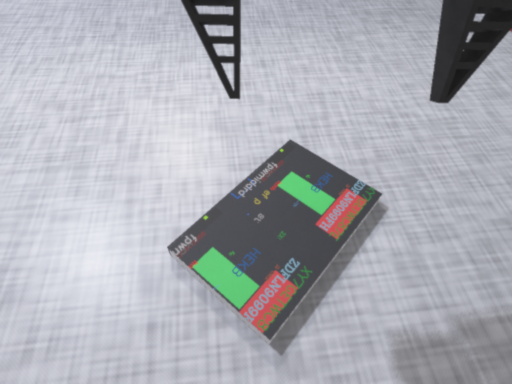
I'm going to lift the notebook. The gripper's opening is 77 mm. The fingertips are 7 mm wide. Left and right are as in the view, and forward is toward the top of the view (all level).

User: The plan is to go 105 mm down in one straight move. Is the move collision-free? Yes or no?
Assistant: Yes
